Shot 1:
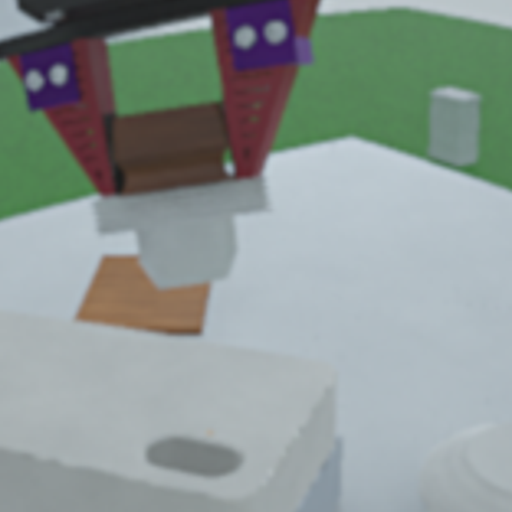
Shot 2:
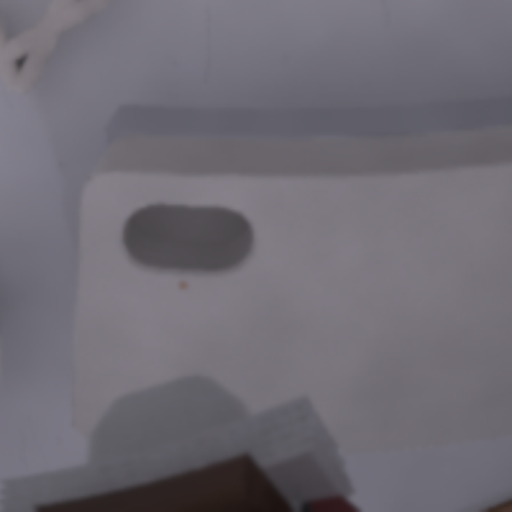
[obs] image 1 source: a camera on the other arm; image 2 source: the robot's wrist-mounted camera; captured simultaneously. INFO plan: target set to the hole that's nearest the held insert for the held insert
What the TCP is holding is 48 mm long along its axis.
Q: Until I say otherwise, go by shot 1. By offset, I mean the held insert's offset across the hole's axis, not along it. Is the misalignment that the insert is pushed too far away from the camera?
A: Yes

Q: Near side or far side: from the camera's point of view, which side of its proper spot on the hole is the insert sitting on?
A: Far side

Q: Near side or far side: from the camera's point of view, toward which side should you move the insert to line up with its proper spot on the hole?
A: Near side

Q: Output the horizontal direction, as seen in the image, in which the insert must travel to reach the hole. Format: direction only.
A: left

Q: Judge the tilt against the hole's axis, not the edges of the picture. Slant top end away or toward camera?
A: toward

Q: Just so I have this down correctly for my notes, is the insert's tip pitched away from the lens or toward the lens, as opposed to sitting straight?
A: Toward

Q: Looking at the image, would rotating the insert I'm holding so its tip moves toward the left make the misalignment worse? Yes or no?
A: No

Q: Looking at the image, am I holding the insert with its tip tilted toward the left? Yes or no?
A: No

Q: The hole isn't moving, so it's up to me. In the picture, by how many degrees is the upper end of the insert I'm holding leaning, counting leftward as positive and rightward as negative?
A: 5.3°
